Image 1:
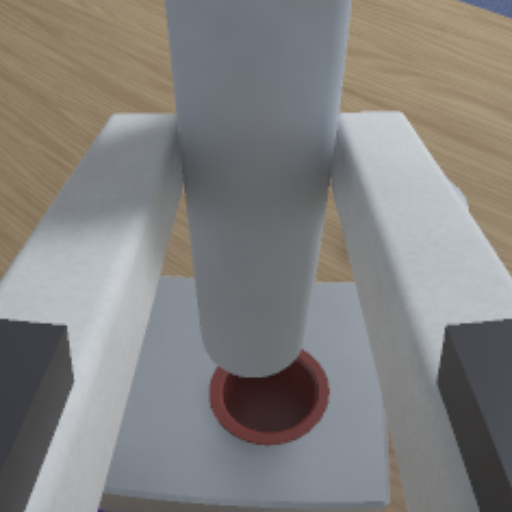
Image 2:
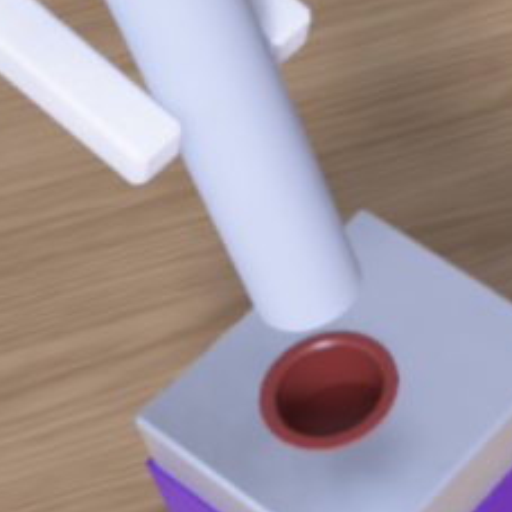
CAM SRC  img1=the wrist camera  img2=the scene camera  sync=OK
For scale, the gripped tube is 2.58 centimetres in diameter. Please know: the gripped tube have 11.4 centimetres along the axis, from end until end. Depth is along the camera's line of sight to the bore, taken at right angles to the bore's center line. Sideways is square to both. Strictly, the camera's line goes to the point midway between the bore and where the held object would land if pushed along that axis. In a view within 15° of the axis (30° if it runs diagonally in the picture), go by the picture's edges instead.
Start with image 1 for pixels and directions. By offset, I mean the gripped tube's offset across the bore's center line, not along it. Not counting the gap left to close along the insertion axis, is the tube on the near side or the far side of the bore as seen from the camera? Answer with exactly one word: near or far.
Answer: near

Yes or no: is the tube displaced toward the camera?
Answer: Yes

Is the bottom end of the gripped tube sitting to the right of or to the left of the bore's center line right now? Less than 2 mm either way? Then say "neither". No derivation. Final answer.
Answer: left

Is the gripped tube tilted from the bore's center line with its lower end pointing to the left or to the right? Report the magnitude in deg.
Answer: 0.6° left

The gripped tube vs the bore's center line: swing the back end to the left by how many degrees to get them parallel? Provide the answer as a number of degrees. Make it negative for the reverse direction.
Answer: 0.6

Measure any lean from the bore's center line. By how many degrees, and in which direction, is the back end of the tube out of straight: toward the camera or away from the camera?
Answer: 5.5°, toward the camera

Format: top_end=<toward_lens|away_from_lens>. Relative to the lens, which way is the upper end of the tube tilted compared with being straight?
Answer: top_end=toward_lens
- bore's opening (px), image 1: [269, 390]
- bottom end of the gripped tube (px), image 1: [253, 330]
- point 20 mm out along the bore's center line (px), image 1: [270, 358]
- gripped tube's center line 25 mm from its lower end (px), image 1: [254, 282]
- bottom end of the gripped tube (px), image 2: [308, 287]
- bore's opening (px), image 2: [328, 387]
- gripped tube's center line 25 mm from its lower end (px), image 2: [279, 221]
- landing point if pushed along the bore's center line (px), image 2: [337, 372]
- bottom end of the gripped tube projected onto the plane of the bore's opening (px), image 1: [253, 394]
